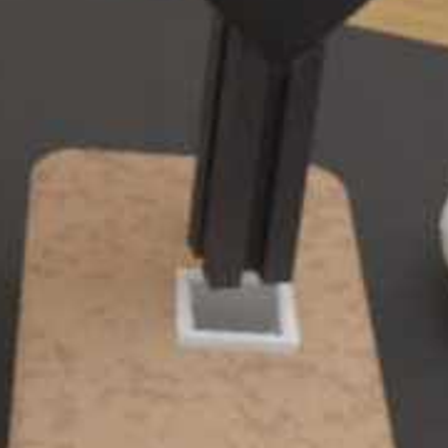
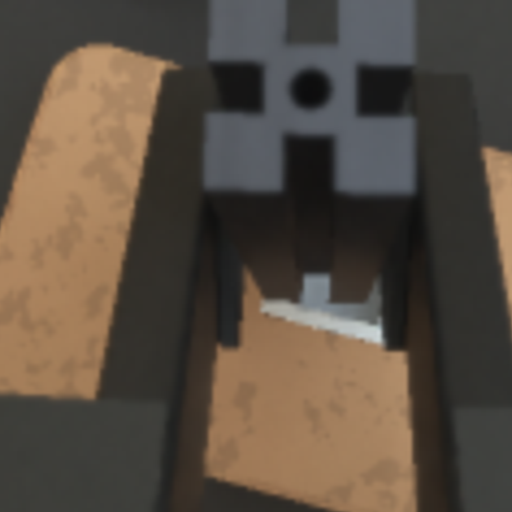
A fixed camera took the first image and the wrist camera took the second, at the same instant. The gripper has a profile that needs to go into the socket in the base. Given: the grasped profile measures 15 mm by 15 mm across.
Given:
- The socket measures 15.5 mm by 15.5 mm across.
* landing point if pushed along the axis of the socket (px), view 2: (316, 258)
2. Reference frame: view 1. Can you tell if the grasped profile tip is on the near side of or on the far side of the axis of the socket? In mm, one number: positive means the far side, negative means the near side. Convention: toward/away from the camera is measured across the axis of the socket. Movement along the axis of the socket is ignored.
4.2
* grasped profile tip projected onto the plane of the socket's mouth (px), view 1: (235, 290)
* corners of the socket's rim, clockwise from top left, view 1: (190, 276), (276, 282), (282, 333), (193, 328)
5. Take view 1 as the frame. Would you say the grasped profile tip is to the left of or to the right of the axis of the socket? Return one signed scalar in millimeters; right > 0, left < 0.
-0.4
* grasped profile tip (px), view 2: (316, 253)
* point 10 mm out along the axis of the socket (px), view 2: (343, 259)
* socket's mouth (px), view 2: (342, 265)
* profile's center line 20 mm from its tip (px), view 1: (251, 165)
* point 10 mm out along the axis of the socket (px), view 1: (242, 257)
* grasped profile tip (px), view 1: (238, 262)
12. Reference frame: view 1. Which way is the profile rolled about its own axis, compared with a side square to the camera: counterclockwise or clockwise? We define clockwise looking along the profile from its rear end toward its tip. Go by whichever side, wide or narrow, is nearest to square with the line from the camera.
counterclockwise
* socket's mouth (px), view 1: (236, 304)
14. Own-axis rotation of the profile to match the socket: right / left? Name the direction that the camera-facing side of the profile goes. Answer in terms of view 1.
left
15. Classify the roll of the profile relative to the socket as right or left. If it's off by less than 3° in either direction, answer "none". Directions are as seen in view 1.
right
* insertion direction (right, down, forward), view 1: [-0.10, 0.89, 0.44]
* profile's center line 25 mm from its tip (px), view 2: (315, 234)
